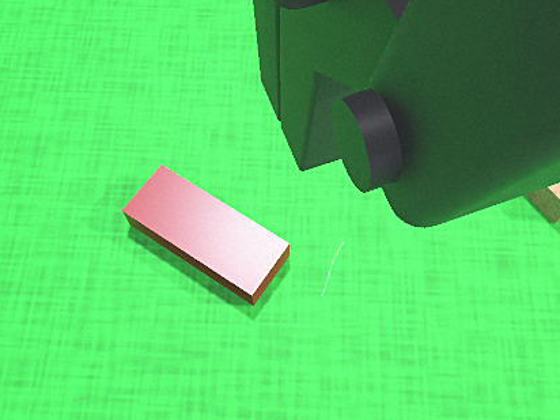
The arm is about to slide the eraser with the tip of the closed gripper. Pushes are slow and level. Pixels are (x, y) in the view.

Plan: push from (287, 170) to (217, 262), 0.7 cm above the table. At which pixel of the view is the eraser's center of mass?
(206, 233)

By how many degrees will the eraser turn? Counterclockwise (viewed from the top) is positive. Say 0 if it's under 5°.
-41
